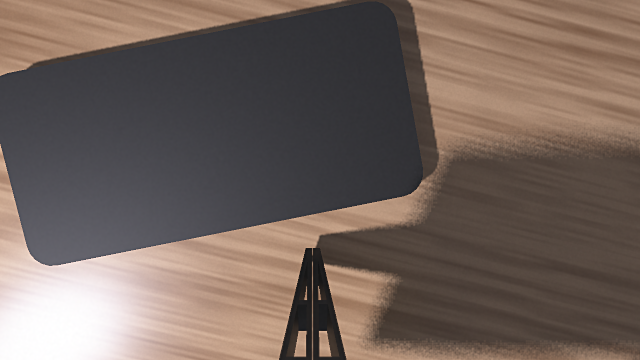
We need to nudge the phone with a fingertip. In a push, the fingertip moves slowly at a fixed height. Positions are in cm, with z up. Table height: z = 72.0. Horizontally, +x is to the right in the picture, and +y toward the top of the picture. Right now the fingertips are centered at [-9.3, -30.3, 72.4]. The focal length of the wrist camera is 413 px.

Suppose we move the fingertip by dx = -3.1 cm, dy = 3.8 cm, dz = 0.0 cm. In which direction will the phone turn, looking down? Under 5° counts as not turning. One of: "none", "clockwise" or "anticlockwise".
none
